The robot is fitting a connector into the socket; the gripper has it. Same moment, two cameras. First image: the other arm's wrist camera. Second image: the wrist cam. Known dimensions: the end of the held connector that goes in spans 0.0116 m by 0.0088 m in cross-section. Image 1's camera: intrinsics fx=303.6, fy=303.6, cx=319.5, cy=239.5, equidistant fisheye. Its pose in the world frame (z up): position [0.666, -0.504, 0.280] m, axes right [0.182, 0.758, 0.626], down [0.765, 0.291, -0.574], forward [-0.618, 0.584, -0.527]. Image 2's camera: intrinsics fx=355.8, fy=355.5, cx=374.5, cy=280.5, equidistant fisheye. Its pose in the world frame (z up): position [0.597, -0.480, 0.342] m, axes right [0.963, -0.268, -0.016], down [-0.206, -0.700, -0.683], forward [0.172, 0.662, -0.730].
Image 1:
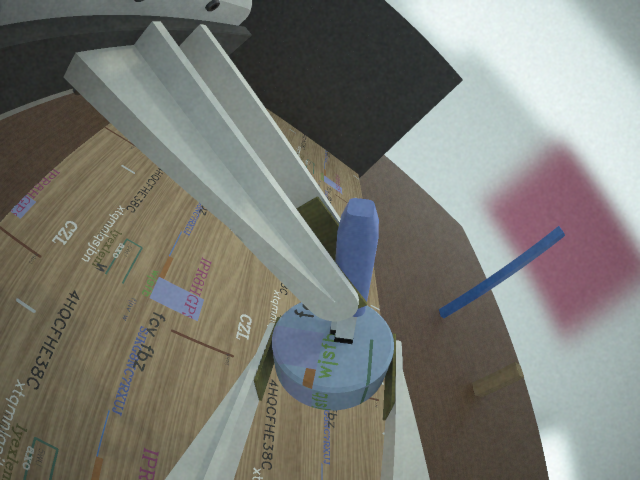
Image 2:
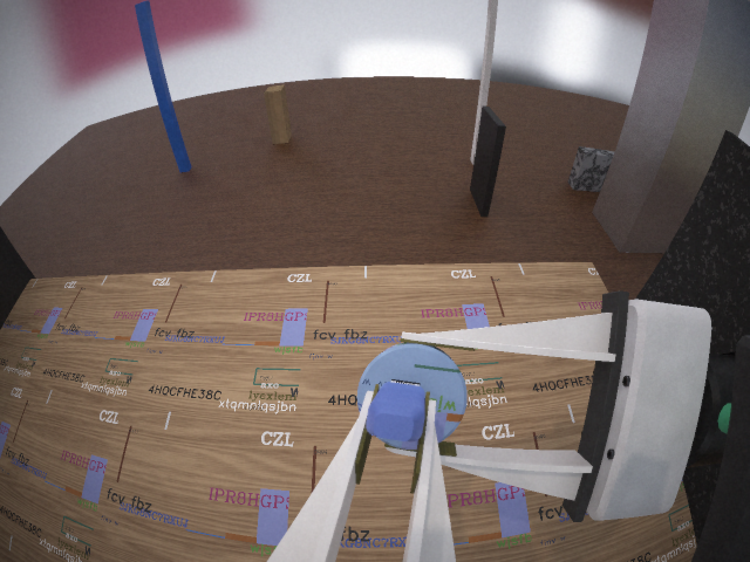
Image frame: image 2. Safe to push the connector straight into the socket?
Yes. It's lined up and straight, so push it straight in.
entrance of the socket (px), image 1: (344, 330)
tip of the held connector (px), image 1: (345, 326)
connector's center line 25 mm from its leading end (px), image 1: (352, 278)
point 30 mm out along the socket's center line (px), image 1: (353, 272)
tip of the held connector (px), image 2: (404, 390)
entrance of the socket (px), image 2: (404, 389)
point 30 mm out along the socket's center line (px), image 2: (399, 406)
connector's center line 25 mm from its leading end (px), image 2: (400, 404)
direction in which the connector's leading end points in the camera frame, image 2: [0.14, 0.10, 0.99]
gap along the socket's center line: 2 mm
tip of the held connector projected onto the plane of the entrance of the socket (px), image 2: (404, 389)
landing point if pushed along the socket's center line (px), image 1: (345, 330)
